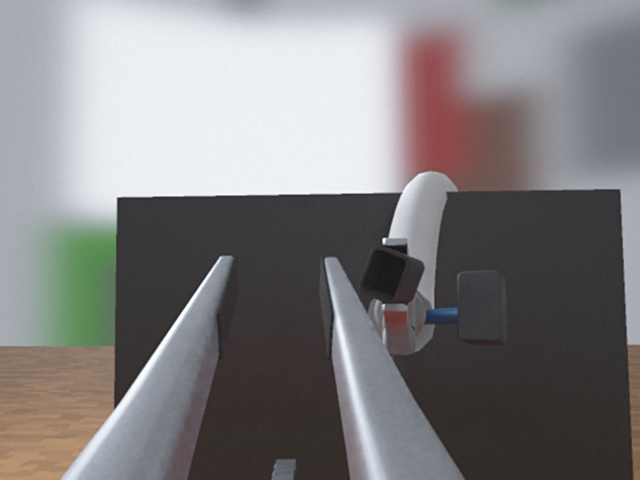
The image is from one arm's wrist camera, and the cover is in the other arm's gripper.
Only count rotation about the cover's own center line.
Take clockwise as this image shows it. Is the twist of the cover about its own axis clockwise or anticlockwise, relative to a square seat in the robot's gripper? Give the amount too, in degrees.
24° clockwise
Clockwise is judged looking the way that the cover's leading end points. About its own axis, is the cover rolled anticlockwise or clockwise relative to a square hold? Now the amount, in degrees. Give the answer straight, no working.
24° anticlockwise
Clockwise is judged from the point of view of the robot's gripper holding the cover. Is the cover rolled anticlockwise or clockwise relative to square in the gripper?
anticlockwise
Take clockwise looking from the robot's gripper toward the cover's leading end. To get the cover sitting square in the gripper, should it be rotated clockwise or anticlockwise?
clockwise
